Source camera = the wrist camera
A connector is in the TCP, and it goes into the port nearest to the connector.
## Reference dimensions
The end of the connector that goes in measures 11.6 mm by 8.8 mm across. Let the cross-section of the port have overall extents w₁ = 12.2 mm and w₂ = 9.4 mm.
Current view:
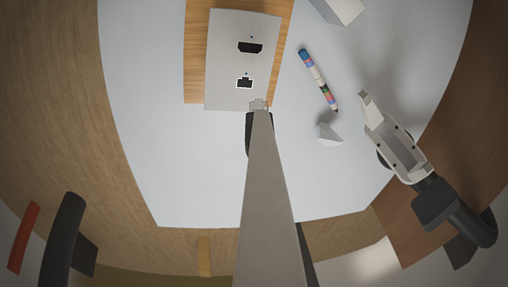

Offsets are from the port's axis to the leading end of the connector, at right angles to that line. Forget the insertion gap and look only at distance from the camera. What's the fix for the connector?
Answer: Move it toward the camera.

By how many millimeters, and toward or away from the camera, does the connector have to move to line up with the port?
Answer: 2 mm toward the camera.

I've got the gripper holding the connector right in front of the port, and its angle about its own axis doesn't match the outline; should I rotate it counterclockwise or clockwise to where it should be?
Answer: Rotate it 10° clockwise.

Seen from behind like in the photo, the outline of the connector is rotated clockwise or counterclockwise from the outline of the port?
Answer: counterclockwise

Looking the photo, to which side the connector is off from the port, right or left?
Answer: Right

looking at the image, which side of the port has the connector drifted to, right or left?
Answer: right

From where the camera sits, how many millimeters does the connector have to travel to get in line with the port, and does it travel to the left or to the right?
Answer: 5 mm, to the left
